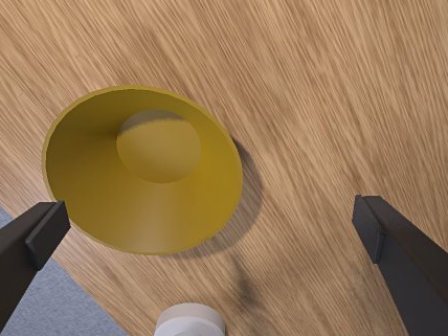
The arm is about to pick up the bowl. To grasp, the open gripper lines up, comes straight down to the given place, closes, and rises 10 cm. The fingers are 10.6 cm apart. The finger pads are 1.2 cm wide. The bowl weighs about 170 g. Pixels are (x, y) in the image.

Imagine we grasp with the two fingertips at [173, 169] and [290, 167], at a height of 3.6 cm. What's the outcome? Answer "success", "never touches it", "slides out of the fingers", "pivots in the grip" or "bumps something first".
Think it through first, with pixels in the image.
Way in: clear.
The fingers overlap it by 2.3 cm from their tips.
Width at the pads: 1.6 cm
Once gripped, the pads press on it about 35° from head-on.
Weight: about 170 g
Center of mass: [153, 159], 7.3 cm horizontally from the middle of where it's gripped
That's more twist than the pads can resist.
Answer: pivots in the grip
